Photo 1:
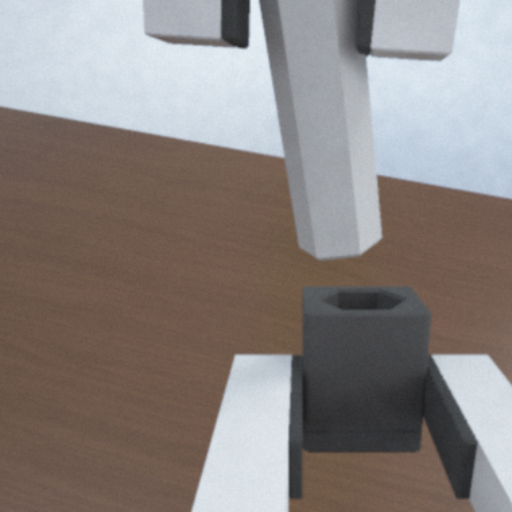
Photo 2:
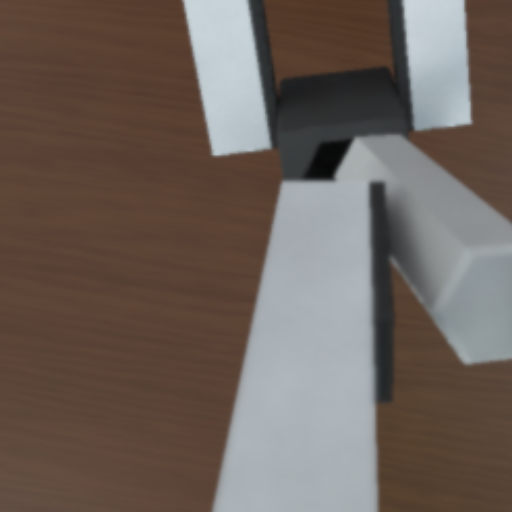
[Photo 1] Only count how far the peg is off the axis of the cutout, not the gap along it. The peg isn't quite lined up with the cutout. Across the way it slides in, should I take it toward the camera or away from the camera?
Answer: away
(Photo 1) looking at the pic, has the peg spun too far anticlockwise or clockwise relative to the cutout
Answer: clockwise
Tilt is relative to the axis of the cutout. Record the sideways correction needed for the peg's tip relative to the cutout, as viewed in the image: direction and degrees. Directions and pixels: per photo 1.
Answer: Left, 8°
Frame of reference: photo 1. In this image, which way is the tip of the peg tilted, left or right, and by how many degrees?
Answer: Right, 8 degrees
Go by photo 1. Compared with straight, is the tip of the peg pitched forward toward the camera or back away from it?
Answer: The tip is pitched back away from the camera.
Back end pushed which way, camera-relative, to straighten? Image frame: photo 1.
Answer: Away from the camera.
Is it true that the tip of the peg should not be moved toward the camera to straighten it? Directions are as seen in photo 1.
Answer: No
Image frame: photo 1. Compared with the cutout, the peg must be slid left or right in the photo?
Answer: Right
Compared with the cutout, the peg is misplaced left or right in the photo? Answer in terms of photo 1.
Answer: Left
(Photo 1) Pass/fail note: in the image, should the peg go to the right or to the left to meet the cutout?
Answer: To the right
